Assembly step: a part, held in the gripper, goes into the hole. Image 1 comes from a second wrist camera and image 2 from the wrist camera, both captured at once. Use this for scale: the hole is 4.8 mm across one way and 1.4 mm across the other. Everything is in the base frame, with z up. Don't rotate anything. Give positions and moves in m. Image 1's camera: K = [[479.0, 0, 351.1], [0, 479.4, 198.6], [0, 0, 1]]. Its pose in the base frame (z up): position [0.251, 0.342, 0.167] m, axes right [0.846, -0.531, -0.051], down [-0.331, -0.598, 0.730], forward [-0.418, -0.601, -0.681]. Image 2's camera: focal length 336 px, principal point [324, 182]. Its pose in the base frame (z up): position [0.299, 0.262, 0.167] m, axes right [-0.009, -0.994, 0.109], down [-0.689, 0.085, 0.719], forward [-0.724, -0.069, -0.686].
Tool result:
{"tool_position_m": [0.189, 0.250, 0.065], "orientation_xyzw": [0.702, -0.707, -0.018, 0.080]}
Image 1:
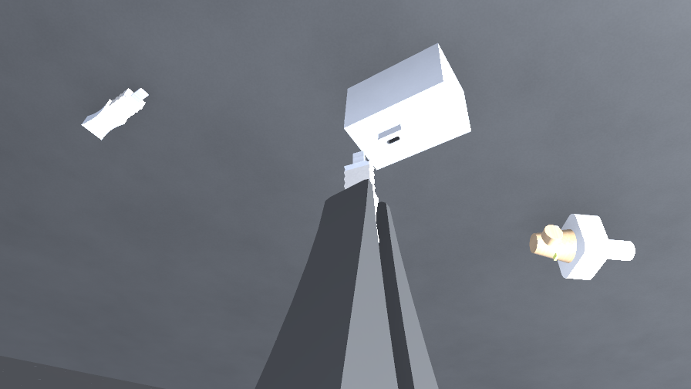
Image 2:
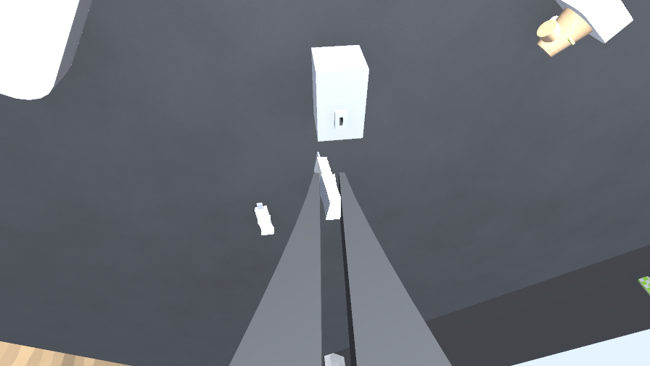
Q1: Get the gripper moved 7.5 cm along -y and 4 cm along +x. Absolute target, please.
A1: [0.229, 0.175, 0.065]

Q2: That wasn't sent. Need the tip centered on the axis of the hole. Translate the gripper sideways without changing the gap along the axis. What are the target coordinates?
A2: [0.195, 0.236, 0.065]
